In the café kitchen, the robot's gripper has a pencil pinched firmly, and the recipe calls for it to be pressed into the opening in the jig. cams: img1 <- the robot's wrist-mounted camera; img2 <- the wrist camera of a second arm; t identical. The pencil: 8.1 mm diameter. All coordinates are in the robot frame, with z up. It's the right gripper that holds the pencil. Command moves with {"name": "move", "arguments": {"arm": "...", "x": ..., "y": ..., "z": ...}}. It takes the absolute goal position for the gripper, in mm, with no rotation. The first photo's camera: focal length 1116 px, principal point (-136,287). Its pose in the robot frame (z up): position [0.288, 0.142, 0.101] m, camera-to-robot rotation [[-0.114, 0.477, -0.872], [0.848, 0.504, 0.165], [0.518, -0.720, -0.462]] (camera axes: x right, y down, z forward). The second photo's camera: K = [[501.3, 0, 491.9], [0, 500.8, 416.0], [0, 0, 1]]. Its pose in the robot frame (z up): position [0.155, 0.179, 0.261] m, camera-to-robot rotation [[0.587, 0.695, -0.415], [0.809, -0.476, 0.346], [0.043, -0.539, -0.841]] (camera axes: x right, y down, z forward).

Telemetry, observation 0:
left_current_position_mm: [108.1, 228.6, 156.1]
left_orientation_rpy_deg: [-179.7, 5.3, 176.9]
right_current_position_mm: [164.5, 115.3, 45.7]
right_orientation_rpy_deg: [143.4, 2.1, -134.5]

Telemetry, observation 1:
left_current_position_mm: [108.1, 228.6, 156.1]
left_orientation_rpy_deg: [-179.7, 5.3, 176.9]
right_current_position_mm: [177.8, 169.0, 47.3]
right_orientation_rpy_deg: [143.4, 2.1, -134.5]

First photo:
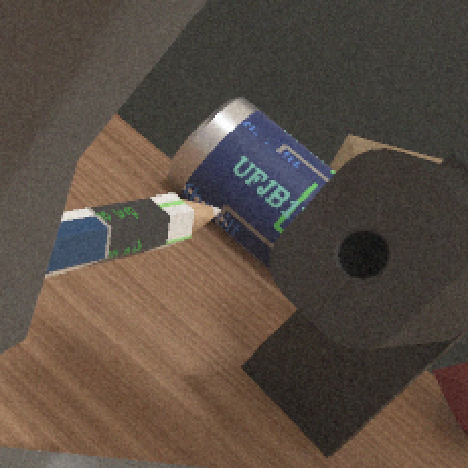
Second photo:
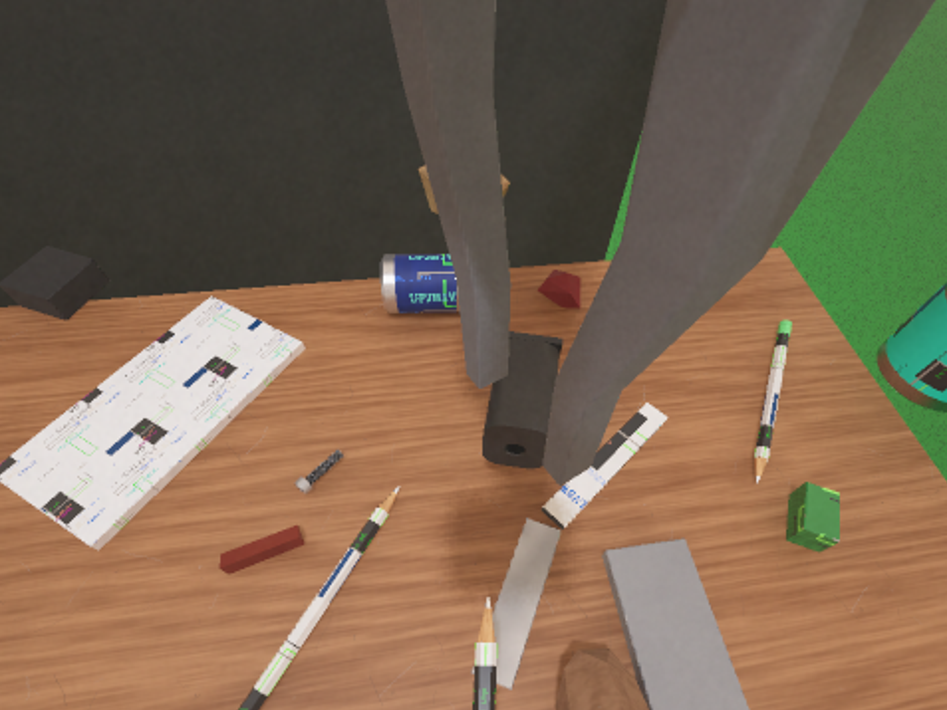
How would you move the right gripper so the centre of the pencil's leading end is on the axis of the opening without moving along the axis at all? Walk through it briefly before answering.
Now at [177.8, 169.0, 47.3]
Move by [1.8, 1.8, -4.2]
x: 177.8 + 1.8 = 179.6
y: 169.0 + 1.8 = 170.8
z: 47.3 - 4.2 = 43.1
Final answer: {"name": "move", "arguments": {"arm": "right", "x": 179.6, "y": 170.8, "z": 43.1}}

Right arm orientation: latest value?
[143.4, 2.1, -134.5]

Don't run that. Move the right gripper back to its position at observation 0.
{"name": "move", "arguments": {"arm": "right", "x": 164.5, "y": 115.3, "z": 45.7}}
